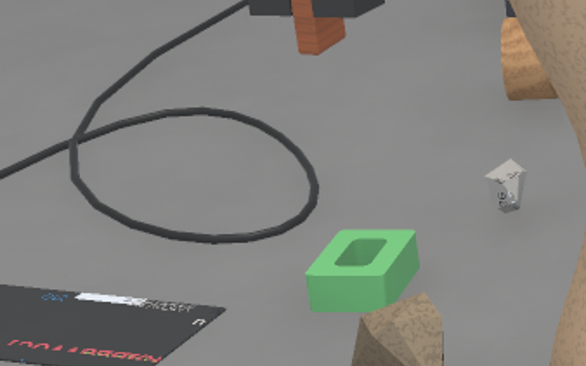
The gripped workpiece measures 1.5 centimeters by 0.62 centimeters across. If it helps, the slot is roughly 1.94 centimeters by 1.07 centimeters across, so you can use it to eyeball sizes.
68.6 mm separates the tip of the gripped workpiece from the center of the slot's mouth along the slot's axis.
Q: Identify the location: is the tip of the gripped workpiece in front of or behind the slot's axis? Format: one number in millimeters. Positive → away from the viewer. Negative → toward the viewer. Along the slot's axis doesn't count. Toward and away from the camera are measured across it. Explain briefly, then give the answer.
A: Tip at (322, 46), slot at (361, 252)
Gap along the axis ≈ 68.6 mm
Pushed straight in, it lands at (358, 287)
Its miss has a component of 34.4 px toward the viewer
Scale that way ≈ 1.41 px/mm
Offset = 34.4 / 1.41 = 24.4 mm
Final answer: -24.4
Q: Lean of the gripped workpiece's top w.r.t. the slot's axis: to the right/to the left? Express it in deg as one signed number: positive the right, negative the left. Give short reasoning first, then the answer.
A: Tip at (322, 46)
10 mm back along its center line: (317, 9)
If it were straight, that would be at (317, 9)
The difference has a component of 0.0 px to the left
At about 3.93 px/mm, that's 0.0 / 3.93 = 0.0 mm
Its top leans asin(0.0 / 10) = 0° that way
Final answer: 0
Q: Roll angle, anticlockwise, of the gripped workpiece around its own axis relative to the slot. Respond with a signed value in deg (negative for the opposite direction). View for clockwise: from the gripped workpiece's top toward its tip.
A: -10
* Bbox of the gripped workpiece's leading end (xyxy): [301, 37, 344, 55]
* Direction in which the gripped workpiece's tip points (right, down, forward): [0.08, 0.92, 0.38]
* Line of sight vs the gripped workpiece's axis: 73 deg
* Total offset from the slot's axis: 24.5 mm
